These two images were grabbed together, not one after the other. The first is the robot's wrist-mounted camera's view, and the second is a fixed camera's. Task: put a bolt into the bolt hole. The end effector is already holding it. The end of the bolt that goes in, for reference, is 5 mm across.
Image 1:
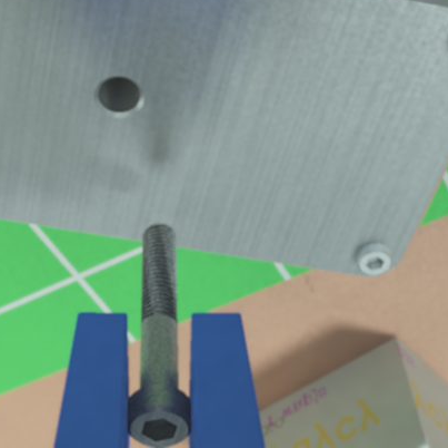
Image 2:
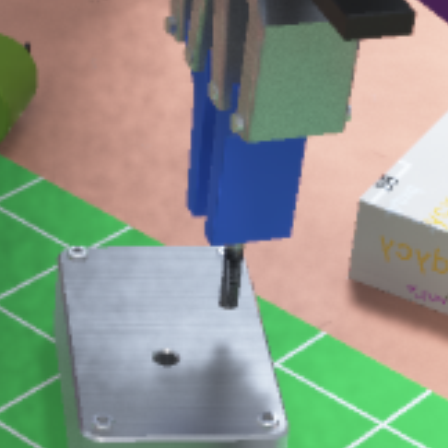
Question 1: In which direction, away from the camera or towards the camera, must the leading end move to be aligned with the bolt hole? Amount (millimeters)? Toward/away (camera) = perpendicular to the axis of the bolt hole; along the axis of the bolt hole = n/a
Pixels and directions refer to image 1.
17.7 mm towards
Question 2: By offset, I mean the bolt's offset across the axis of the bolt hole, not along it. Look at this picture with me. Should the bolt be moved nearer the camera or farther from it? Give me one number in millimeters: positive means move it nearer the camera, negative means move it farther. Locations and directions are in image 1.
+17.7 mm
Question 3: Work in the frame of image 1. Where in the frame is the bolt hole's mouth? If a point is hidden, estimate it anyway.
[119, 97]
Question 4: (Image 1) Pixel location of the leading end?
[159, 234]
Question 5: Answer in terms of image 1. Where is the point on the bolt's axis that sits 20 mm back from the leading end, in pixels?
[159, 338]
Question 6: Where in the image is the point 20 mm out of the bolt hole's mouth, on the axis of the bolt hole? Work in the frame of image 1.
[113, 183]
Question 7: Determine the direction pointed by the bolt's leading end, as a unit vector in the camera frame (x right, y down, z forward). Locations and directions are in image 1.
[0.01, -0.57, 0.82]
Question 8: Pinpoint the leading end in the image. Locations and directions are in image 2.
[228, 304]
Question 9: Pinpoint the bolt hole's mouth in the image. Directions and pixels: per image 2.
[166, 357]
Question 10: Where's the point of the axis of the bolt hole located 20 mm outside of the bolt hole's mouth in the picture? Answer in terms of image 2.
[171, 292]
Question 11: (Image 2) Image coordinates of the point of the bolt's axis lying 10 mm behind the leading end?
[231, 272]
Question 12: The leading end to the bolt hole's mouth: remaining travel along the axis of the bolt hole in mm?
9.6 mm
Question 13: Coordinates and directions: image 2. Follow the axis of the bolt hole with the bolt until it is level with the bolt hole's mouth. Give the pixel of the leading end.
[224, 335]
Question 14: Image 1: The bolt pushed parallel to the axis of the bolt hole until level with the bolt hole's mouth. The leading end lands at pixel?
[159, 193]
